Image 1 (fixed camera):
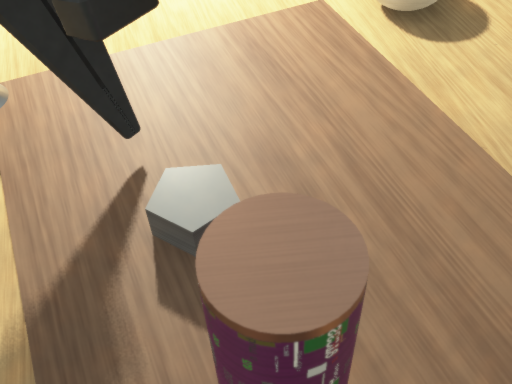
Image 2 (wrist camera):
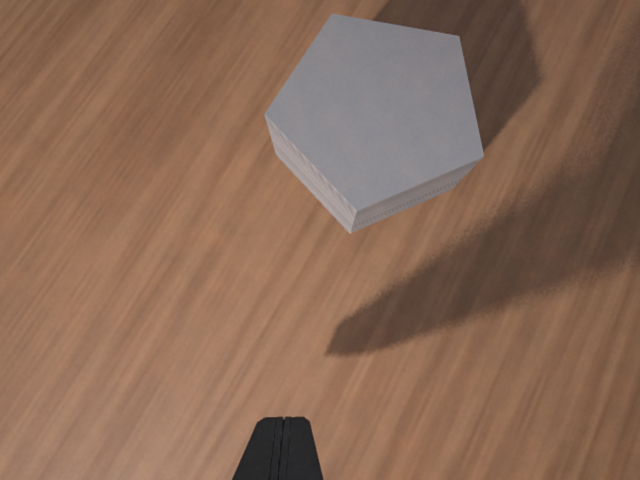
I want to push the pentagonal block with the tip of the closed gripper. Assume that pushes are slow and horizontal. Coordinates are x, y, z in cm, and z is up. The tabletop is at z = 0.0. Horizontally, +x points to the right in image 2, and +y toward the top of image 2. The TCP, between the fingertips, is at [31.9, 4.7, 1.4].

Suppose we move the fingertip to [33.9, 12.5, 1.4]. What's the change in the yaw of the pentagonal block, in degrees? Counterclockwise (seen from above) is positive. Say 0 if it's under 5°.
0
